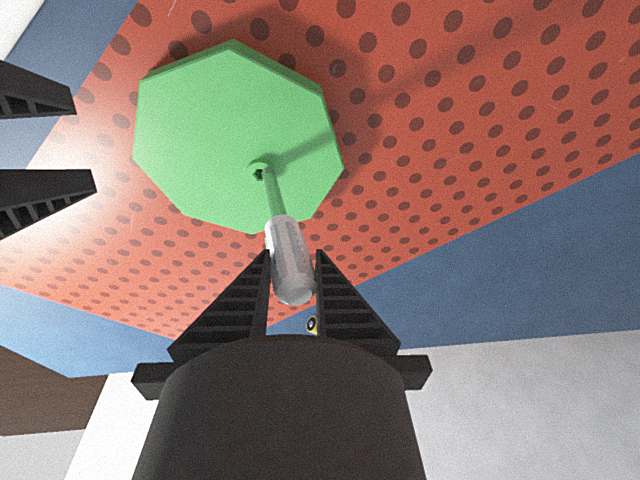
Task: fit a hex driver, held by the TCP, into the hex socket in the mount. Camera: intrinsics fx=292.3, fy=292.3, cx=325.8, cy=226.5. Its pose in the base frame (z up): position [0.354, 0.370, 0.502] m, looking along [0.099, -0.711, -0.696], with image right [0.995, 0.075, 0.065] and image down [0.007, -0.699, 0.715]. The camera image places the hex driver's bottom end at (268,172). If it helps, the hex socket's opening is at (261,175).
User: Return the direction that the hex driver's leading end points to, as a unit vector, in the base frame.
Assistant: [-0.19, -0.13, -0.97]

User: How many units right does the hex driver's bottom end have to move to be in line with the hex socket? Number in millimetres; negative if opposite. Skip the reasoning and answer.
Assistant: -4

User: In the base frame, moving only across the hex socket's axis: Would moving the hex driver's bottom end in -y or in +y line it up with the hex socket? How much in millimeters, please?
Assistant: -y, 3 mm

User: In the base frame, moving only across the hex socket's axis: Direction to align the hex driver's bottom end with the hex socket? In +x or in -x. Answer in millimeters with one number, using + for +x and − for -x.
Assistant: -5

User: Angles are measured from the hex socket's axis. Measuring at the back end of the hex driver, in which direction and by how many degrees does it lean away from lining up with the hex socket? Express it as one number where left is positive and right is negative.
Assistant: -9.4°

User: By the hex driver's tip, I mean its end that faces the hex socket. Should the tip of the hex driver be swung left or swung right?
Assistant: It should be swung right.

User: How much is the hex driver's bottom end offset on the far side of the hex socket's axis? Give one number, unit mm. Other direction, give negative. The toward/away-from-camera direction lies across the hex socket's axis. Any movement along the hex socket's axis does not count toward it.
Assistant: -4

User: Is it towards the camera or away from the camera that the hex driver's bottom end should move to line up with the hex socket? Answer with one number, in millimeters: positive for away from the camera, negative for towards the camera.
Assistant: 4

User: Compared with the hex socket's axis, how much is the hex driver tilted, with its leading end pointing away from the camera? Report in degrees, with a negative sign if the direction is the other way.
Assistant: 9.6

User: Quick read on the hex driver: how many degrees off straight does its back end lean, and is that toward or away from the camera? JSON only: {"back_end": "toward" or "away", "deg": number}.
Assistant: {"back_end": "toward", "deg": 9.6}

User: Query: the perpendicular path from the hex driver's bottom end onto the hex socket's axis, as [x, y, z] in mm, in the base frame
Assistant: [-5.2, -3.3, 0.0]

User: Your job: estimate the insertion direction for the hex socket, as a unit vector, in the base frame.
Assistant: [0.00, 0.00, -1.00]

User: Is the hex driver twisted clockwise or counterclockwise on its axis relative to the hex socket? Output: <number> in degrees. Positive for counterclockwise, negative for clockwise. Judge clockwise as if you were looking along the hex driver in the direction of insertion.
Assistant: 1.6

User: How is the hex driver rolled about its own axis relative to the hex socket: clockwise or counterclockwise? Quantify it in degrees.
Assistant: Counterclockwise, 1.6°

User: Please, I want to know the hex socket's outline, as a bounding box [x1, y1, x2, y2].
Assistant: [254, 169, 267, 180]

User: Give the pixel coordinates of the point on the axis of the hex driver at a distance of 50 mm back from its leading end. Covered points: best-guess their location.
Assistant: (278,213)

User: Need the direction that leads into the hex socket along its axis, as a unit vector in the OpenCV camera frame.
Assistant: [-0.06, -0.71, 0.70]

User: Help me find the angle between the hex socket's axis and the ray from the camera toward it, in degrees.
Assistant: 36.3°

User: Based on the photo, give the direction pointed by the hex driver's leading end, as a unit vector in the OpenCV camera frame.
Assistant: [-0.26, -0.60, 0.75]

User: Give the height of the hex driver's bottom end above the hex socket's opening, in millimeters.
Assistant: 1 mm
